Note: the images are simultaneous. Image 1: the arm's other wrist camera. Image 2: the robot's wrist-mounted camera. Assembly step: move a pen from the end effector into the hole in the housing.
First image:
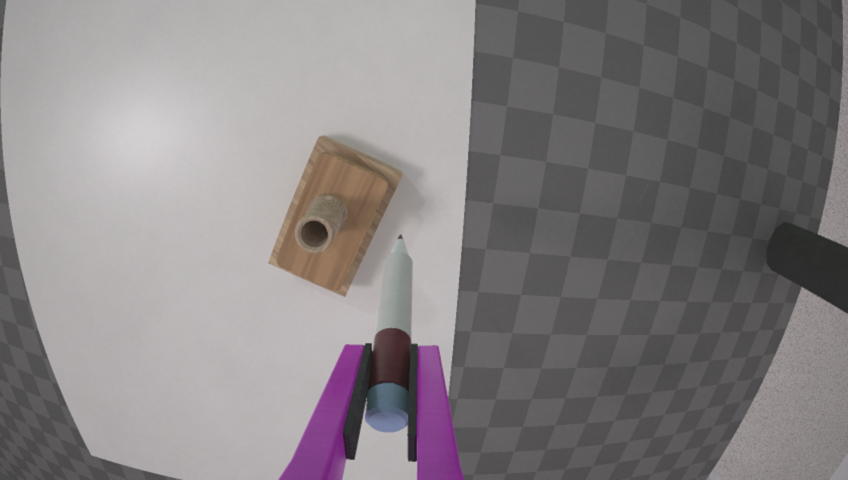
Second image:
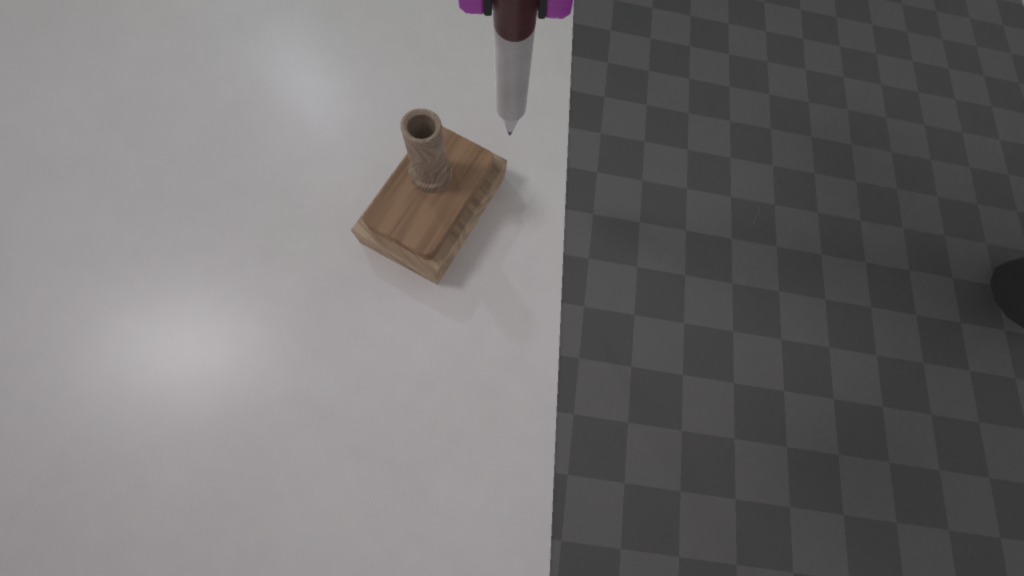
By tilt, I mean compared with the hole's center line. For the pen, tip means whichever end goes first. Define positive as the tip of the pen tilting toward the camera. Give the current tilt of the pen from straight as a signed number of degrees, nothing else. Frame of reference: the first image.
13
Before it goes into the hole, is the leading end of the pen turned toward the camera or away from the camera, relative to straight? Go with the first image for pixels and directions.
toward
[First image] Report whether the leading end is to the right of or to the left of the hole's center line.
right
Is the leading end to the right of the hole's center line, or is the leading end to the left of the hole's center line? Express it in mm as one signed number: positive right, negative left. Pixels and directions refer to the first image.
34.8
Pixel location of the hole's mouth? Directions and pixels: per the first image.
x=313, y=234
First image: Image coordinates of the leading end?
x=400, y=235
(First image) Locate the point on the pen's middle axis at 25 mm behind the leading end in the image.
x=398, y=269
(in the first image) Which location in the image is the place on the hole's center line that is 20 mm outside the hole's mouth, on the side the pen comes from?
x=304, y=250
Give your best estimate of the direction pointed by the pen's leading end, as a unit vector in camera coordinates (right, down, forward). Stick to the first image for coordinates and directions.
[0.00, -0.49, 0.87]
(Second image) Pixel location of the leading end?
x=509, y=134
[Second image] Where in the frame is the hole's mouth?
x=421, y=124
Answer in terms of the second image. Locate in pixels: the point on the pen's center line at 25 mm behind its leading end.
x=511, y=101
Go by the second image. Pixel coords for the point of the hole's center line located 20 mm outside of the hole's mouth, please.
x=413, y=87
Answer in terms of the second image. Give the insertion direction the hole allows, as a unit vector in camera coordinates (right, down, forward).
[-0.09, 0.27, 0.96]
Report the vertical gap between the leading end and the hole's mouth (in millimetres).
0.3 mm
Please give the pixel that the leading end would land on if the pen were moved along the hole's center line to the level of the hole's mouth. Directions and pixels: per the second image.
x=509, y=134
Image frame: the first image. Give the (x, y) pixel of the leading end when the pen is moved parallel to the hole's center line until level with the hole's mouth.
x=400, y=235
